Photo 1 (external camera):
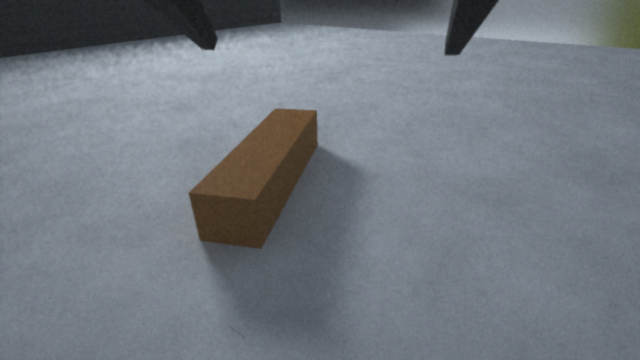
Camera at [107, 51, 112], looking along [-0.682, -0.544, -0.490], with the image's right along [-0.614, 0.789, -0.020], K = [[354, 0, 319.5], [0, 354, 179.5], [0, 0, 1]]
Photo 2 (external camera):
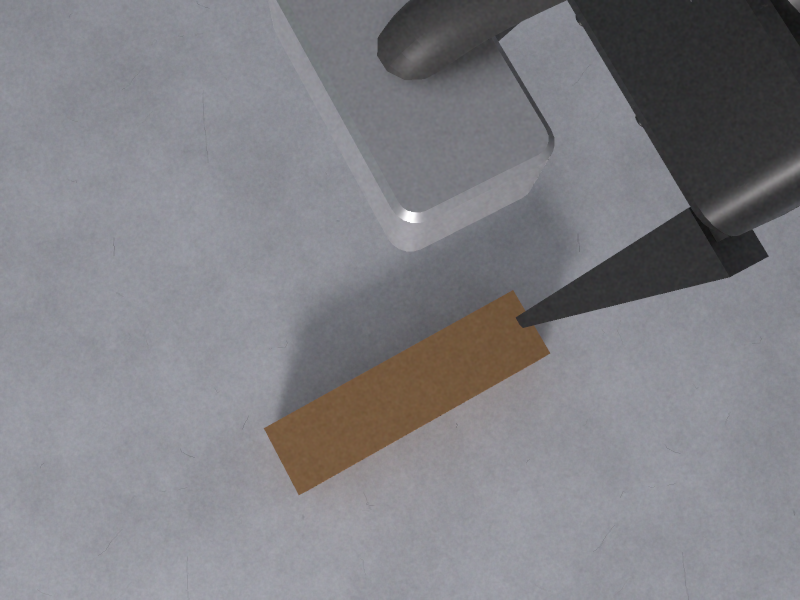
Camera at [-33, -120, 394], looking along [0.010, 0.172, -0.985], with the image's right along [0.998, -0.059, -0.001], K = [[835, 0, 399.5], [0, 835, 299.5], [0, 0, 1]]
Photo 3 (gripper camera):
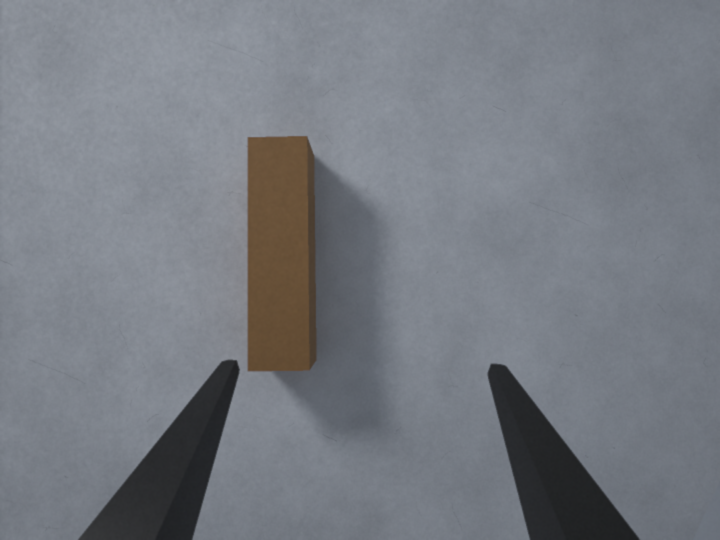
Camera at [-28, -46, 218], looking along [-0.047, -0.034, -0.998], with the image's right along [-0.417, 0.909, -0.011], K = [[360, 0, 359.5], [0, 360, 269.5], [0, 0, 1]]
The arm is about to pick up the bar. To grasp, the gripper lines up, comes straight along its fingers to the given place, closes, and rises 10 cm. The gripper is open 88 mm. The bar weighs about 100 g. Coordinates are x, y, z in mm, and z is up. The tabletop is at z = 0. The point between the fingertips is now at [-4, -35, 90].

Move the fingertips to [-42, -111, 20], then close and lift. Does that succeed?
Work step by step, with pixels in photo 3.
Open fingertips: [189, 218] and [346, 220]
Their height above the table: 20 mm
Way in: clear.
The fingers overlap it by 13 mm from their tips.
Width at the pads: 32 mm
Once gripped, the pads press on it head-on.
Weight: about 100 g
Center of mass: [283, 254]
The pads can hold that.
Answer: Yes
